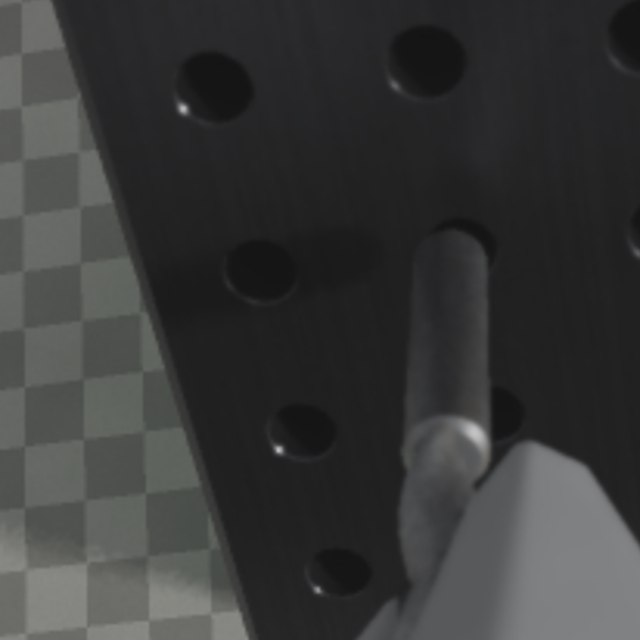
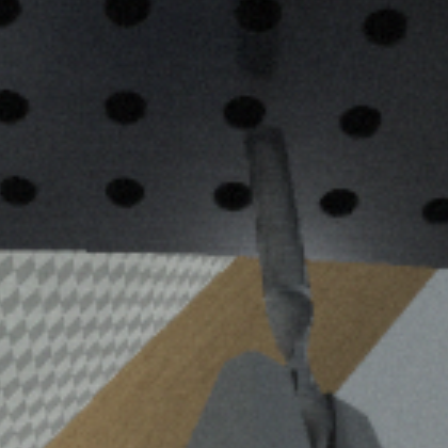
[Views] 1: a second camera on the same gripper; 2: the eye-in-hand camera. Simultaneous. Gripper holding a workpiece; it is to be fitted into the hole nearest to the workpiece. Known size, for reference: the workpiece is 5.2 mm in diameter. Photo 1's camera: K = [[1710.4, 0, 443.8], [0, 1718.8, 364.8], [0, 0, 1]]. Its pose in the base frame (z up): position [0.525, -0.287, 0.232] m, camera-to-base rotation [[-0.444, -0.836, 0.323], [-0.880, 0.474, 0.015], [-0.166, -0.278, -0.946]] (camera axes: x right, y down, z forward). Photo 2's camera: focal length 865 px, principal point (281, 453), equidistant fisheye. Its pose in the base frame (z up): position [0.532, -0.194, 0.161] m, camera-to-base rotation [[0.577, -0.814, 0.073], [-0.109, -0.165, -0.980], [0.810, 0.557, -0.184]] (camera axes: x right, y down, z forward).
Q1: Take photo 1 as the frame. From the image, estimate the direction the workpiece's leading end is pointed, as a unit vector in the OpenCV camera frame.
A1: [0.01, -0.51, 0.86]
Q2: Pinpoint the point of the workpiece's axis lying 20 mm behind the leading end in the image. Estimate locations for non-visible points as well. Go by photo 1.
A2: (447, 407)
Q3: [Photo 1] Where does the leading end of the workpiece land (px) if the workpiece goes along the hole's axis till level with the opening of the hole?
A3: (454, 225)
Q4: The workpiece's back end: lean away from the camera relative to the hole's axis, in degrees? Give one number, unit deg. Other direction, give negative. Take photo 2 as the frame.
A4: 4
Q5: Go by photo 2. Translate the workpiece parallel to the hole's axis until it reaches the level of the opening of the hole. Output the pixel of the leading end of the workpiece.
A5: (262, 114)
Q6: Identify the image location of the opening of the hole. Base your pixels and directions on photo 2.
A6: (244, 113)
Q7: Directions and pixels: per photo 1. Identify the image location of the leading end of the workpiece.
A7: (450, 259)
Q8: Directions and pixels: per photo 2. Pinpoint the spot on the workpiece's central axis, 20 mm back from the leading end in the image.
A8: (282, 260)
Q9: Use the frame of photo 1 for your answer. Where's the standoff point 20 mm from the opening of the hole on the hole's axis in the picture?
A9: (442, 413)
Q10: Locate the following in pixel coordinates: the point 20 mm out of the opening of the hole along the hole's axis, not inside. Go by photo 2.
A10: (249, 222)
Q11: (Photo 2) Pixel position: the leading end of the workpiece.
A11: (263, 136)
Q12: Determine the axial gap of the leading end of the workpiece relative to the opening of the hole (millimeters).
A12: 4.7
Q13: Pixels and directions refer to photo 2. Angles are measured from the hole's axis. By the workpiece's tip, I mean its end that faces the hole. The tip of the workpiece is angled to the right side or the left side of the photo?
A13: It is angled to the left side.
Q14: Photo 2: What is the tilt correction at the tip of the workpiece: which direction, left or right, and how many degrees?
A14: Right, 4°
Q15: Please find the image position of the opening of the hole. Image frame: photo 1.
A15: (459, 252)
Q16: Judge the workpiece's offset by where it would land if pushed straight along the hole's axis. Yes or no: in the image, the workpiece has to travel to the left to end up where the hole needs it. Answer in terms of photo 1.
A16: No
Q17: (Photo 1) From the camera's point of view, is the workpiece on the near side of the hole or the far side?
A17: The near side.
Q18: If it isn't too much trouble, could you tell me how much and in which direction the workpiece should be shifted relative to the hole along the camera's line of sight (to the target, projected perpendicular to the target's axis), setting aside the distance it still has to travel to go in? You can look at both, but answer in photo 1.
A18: 2.2 mm away from the camera
